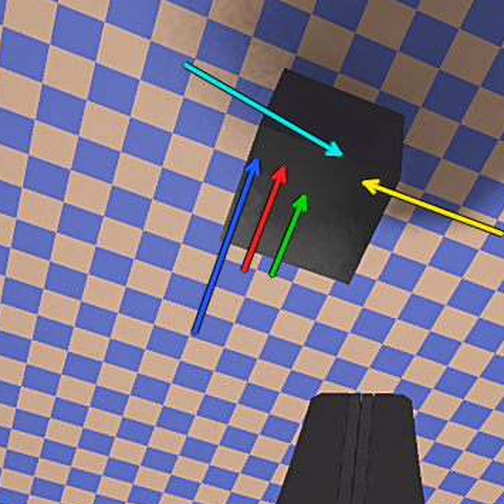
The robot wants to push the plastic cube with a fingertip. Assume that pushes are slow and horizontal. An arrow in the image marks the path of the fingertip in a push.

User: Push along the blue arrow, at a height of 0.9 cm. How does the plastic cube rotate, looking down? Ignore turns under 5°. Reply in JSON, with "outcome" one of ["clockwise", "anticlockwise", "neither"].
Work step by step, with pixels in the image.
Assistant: The push goes from (194, 331) to (256, 160).
In the image, it goes mostly up.
The center of mass is at (316, 174). Projected to the push's height, it's at (318, 165).
The push's line passes left of the center of mass.
Pushing up, left of the center of mass, turns it clockwise.
Answer: {"outcome": "clockwise"}
